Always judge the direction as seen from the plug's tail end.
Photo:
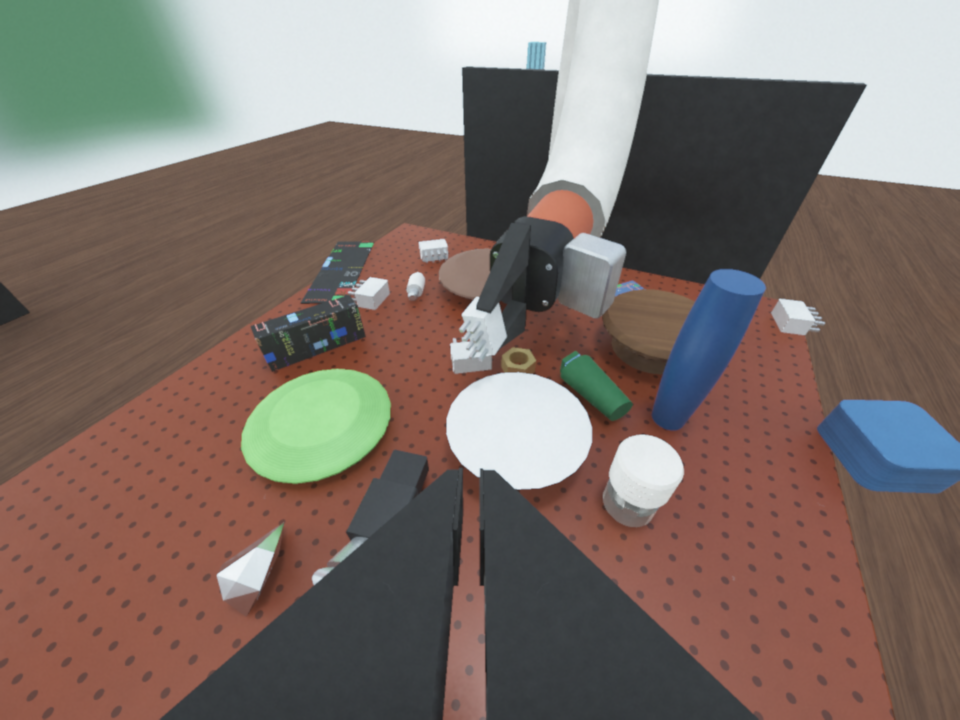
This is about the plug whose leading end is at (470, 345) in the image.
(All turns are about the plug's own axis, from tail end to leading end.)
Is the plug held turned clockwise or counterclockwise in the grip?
clockwise
